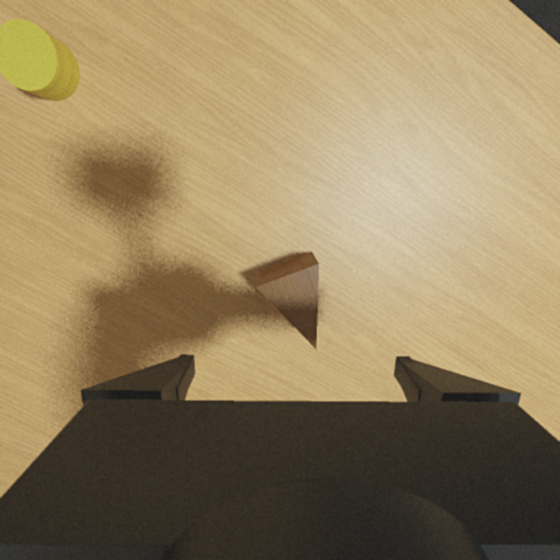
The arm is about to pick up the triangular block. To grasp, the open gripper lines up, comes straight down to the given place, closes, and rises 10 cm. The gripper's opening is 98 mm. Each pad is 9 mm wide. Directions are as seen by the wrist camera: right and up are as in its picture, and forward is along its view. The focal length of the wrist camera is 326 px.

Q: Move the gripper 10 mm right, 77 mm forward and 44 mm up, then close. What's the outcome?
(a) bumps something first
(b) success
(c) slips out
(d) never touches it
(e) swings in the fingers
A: b

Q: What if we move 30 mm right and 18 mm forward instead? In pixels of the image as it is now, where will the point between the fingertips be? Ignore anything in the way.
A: (349, 356)

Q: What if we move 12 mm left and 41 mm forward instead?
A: (272, 347)
